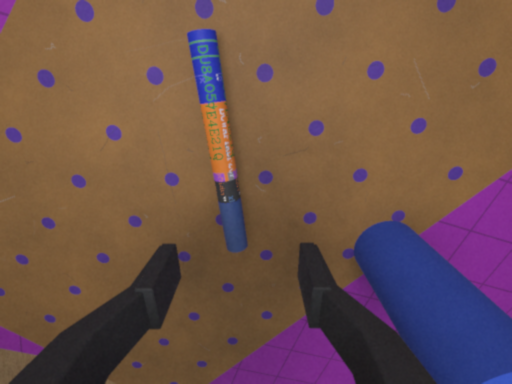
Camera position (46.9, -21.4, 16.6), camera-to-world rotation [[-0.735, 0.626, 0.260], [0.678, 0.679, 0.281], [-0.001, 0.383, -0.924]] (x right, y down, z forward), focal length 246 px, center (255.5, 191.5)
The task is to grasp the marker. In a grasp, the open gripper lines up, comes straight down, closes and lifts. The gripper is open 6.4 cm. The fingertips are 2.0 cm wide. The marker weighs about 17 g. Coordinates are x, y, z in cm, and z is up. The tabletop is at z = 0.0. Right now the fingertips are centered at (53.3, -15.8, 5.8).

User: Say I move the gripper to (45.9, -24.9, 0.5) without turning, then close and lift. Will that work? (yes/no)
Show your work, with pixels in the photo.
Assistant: Open fingertips: (168, 25) and (283, 24)
Their height above the table: 0.5 cm
Way in: clear.
The fingers overlap it by 1.2 cm from their tips.
Width at the pads: 1.5 cm
Once gripped, the pads press on it head-on.
Weight: about 17 g
Center of mass: (222, 157), 6.9 cm horizontally from the middle of where it's gripped
The pads can hold that.
Answer: yes

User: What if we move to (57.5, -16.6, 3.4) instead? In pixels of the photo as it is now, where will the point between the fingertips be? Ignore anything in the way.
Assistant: (187, 264)

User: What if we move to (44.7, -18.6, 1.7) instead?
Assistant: (318, 100)
